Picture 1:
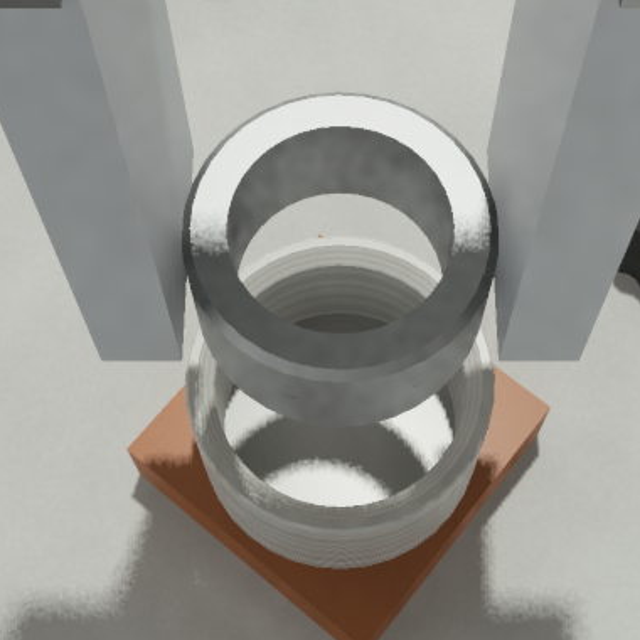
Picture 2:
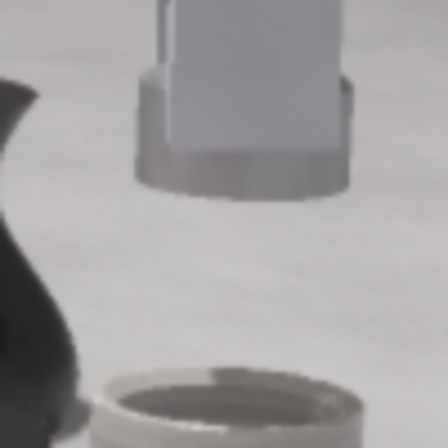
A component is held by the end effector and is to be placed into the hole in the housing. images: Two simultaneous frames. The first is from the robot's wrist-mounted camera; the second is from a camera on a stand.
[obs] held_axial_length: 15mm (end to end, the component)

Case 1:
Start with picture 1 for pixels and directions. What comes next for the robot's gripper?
It's lined up and straight, so push it straight in.
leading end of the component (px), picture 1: (340,286)
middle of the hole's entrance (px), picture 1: (339,376)
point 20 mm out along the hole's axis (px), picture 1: (339,319)
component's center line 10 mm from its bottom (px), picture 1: (340,247)
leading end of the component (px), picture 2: (241,181)
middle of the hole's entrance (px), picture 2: (228,396)
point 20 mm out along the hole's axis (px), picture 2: (236,254)
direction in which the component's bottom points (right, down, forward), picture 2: [-0.05, 0.99, 0.10]
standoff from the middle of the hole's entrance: 30 mm
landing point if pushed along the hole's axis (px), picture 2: (230,396)
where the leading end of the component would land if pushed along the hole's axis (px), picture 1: (340,378)
